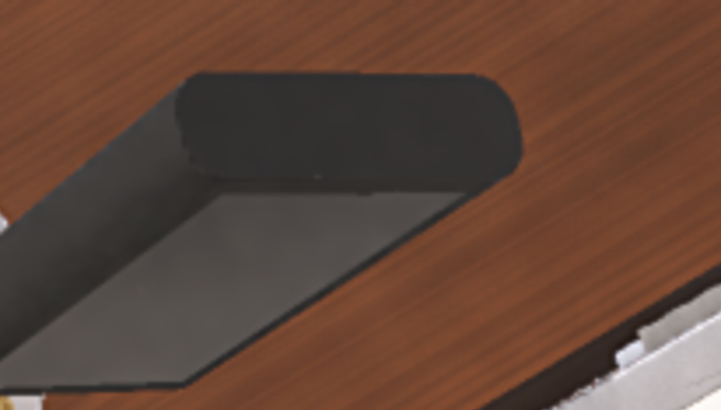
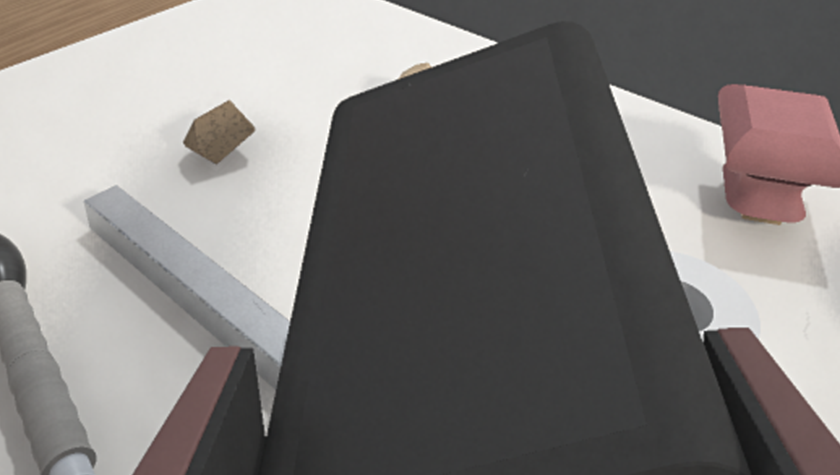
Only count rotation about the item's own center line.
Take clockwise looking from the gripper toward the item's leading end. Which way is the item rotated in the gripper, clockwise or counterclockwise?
counterclockwise

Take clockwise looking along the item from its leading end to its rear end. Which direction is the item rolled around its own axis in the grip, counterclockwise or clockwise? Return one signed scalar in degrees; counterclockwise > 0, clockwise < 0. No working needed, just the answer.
-18.9
